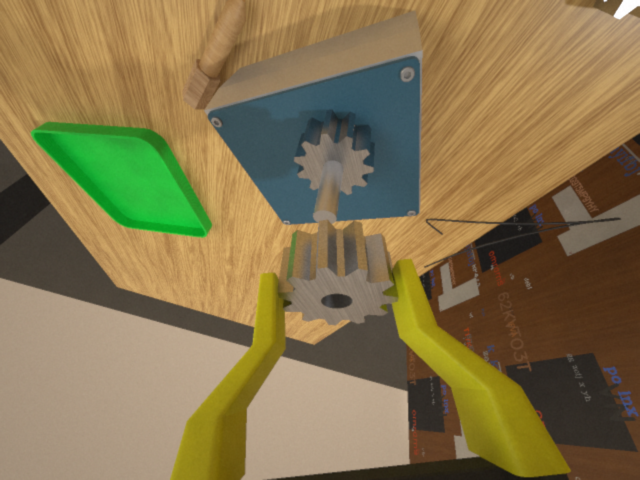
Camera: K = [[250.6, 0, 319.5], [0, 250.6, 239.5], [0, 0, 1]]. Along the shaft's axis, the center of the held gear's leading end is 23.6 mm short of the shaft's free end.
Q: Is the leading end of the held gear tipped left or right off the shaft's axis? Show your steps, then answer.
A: Leading end at [335, 256]
20 mm back along its center line: [336, 298]
If it were straight, that would be at [330, 301]
The difference has a component of 5.8 px right
At about 2.59 px/mm, that's 5.8 / 2.59 = 2.2 mm
Its back end leans asin(2.2 / 20) = 6° that way, so its leading end points left
Answer: Left
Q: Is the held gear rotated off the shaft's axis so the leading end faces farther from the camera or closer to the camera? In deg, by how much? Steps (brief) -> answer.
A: Leading end at [335, 256]
20 mm back along its center line: [336, 298]
If it were straight, that would be at [330, 301]
The difference has a component of 2.8 px closer to the camera
At about 0.84 px/mm, that's 2.8 / 0.84 = 3.3 mm
Its back end leans asin(3.3 / 20) = 9° that way, so its leading end points farther from the camera
Answer: Farther, 9°
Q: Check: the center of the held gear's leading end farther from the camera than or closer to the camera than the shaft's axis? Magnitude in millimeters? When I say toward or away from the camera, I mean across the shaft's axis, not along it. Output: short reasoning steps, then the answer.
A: Leading end at [335, 256], shaft at [324, 217]
Gap along the axis ≈ 23.6 mm
Pushed straight on, it lands at [341, 213]
Its miss has a component of 6.5 px closer to the camera
Scale that way ≈ 1.23 px/mm
Offset = 6.5 / 1.23 = 5.3 mm
Answer: Closer, 5.3 mm
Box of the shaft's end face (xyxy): [313, 210, 336, 224]
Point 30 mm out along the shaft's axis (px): [315, 272]
